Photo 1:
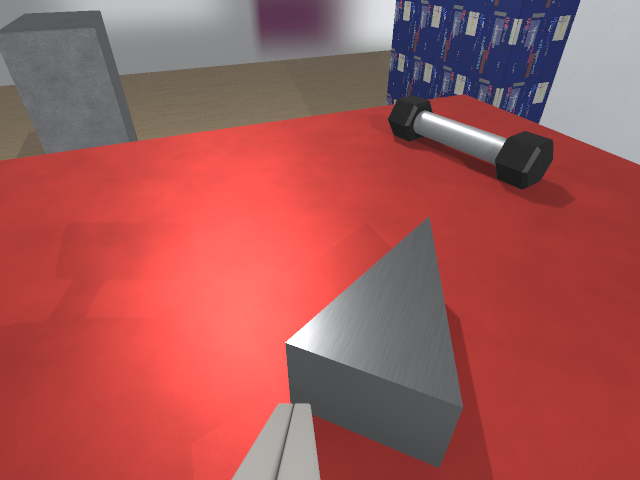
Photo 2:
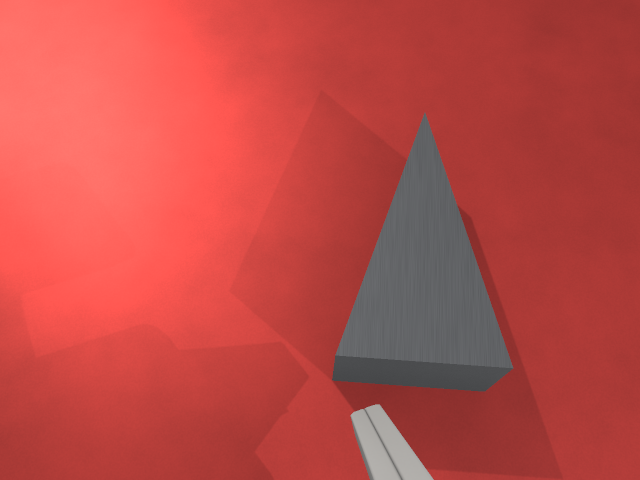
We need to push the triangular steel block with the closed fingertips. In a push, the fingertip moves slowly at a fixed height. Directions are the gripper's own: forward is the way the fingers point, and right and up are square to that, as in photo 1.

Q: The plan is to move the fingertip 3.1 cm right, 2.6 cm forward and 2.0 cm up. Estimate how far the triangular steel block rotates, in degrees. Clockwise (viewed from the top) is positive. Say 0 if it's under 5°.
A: 0
